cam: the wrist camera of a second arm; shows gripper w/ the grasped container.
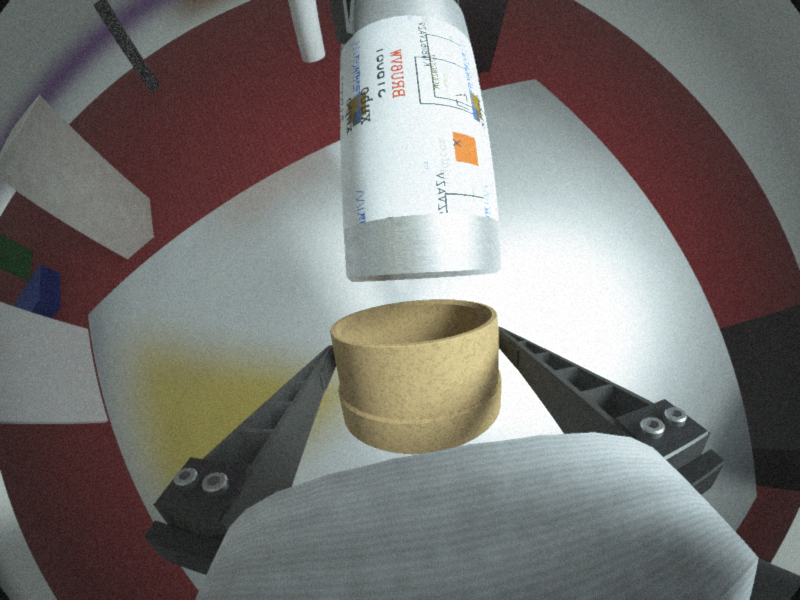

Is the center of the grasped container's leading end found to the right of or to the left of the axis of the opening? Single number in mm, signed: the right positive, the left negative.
6.5
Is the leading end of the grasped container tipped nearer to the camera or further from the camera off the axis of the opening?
nearer
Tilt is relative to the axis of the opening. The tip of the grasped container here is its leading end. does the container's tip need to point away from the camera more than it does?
yes
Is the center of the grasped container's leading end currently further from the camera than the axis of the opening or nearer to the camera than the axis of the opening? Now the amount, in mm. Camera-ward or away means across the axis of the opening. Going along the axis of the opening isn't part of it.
nearer, 6.5 mm
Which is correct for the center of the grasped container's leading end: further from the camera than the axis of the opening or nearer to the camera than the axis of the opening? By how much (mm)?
nearer, 6.5 mm
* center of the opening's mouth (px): (413, 316)
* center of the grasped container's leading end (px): (424, 276)
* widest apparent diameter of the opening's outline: 147 px
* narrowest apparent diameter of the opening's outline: 39 px
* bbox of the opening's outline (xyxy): [340, 300, 487, 341]
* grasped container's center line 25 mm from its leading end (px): (420, 217)
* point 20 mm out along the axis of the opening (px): (408, 272)
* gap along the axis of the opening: 18.3 mm
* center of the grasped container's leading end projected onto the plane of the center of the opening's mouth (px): (428, 319)
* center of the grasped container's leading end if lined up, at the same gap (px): (409, 276)
